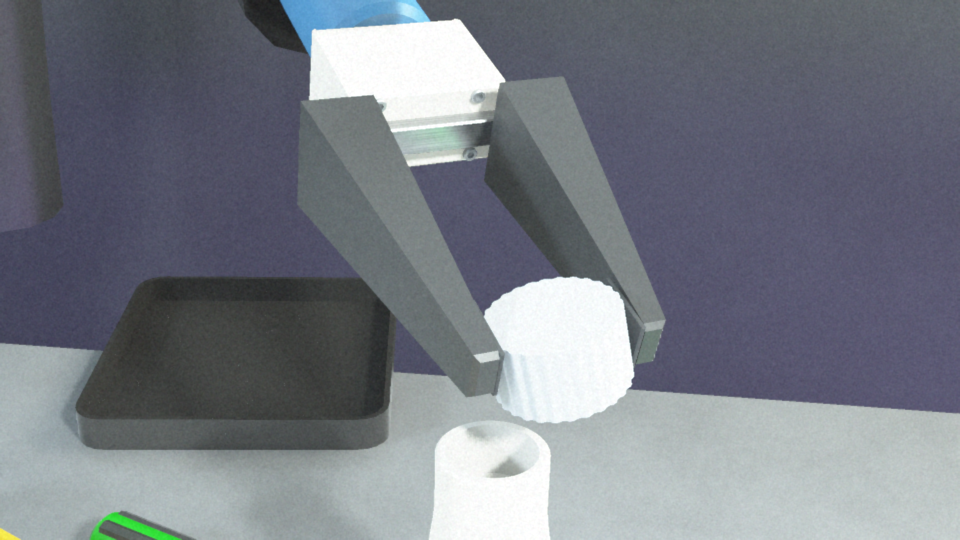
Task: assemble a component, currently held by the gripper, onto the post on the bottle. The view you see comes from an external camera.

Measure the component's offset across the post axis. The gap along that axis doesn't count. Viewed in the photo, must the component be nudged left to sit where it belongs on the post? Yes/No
Yes
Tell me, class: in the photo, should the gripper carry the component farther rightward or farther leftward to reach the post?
It should carry it farther leftward.
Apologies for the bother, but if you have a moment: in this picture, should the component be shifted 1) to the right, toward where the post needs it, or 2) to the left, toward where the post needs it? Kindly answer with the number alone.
2
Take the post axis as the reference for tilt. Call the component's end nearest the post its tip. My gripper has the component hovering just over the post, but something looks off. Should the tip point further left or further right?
Further left.
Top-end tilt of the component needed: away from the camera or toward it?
The top end needs tilting 5° away from the camera.
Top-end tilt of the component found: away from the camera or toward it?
The top end is tilted 5° toward the camera.
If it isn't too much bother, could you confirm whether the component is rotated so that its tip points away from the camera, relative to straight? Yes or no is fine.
Yes
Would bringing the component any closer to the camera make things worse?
No
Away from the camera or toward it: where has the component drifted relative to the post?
Away from it
